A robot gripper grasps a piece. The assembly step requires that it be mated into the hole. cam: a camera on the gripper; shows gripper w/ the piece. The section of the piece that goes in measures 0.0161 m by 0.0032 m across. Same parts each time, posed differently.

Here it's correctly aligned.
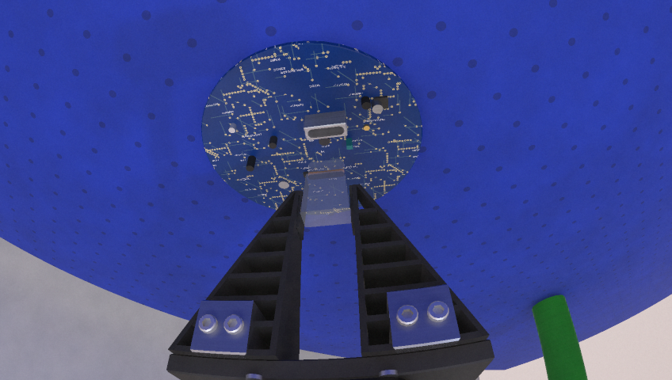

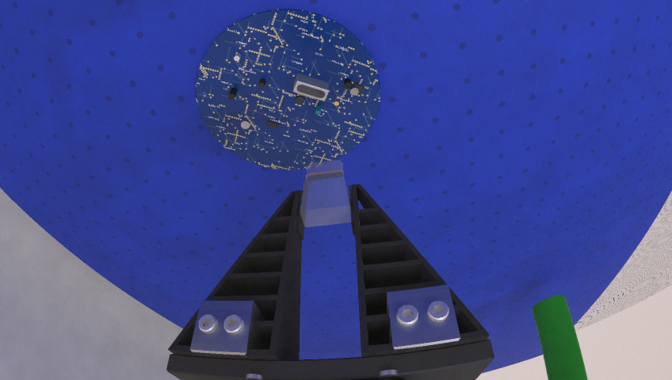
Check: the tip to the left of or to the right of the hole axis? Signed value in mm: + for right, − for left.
+7.1
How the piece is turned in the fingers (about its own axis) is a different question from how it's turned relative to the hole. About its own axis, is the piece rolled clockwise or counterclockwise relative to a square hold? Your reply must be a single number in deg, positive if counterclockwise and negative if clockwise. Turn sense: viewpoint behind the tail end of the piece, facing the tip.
0.0
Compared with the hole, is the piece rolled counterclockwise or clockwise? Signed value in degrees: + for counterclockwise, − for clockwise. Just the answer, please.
+29.4
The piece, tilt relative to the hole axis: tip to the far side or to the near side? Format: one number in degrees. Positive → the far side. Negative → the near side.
0.0
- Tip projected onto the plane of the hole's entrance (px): (322, 89)

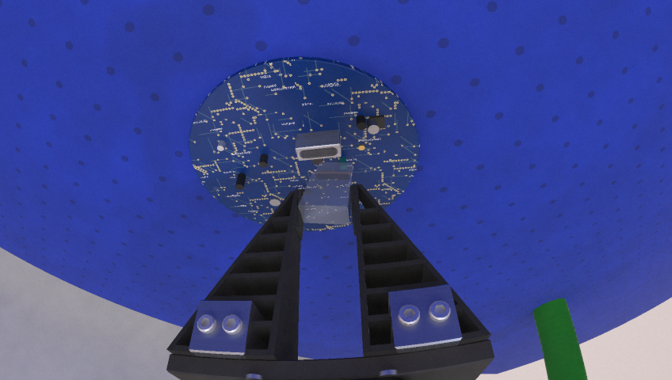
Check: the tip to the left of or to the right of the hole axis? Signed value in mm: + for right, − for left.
+8.0
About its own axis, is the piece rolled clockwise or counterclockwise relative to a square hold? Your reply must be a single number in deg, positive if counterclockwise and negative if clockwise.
-1.2
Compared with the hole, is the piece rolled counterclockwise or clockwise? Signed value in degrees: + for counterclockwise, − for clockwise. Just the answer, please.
+0.6
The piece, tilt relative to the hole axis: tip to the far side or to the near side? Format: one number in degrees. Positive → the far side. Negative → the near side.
+5.3
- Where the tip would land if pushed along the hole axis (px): (335, 151)

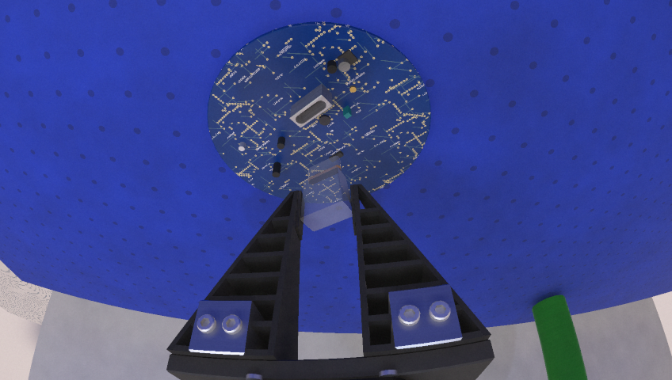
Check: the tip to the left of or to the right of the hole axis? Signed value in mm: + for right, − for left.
+6.7
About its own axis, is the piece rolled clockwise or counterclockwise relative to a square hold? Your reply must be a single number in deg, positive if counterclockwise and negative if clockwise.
+22.3
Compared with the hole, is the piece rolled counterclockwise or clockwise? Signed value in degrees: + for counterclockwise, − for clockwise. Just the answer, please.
-9.8
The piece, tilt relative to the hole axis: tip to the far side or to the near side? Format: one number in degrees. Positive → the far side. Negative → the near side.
+2.0
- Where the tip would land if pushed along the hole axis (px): (323, 128)

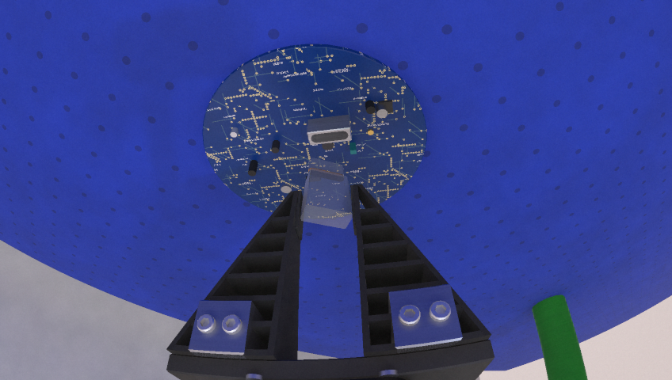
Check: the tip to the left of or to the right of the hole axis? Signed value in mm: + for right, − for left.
-1.7
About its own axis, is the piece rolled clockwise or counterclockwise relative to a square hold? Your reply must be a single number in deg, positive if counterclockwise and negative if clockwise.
-26.4
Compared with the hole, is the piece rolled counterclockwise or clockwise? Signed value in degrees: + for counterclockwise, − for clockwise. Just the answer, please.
-26.4
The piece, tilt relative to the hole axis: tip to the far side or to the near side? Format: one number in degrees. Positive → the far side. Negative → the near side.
+1.2
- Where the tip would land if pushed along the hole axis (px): (326, 137)

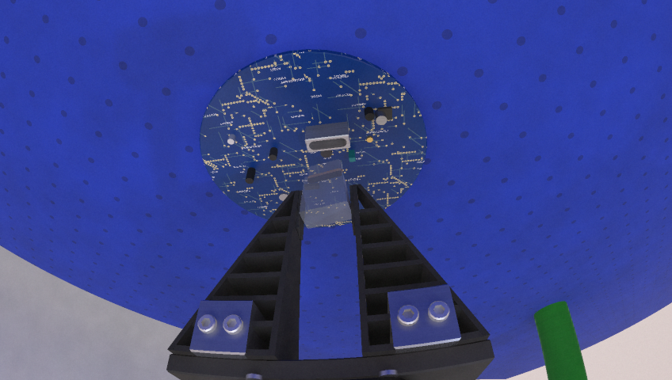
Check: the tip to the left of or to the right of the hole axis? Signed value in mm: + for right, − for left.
-1.5
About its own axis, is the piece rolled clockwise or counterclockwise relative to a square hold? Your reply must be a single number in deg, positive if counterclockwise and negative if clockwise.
+8.9
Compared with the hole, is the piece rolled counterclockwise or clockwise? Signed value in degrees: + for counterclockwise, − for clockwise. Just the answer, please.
+8.8
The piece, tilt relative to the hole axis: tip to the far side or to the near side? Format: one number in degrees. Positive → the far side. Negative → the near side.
+4.0
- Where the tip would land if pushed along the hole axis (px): (324, 146)

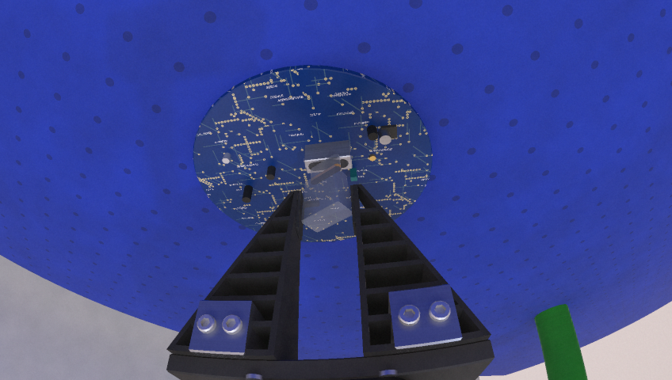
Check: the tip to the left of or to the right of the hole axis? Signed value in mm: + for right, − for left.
-1.5
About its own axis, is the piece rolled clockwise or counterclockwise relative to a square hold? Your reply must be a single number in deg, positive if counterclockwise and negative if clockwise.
+31.2
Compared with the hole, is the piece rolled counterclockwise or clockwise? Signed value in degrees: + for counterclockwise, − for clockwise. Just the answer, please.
+31.2
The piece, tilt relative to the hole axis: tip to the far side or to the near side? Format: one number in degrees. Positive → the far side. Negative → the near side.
+0.1
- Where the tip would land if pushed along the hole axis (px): (325, 162)

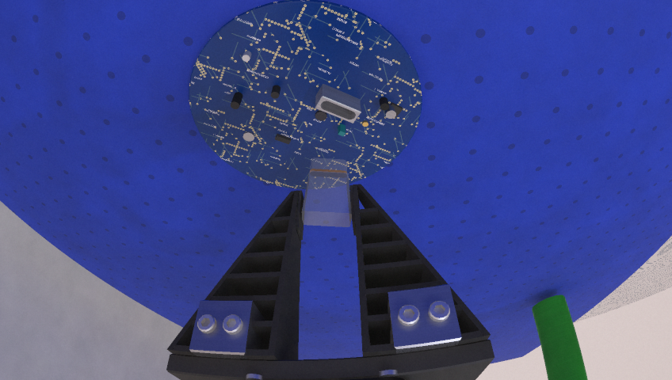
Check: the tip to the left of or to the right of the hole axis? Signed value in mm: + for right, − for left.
-4.4
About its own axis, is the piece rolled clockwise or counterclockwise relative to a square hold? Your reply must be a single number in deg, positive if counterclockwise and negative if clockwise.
-11.1
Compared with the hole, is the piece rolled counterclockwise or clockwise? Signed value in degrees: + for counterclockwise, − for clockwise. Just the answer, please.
+23.4
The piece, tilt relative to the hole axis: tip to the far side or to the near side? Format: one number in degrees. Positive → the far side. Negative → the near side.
-1.8
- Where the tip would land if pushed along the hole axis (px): (329, 124)
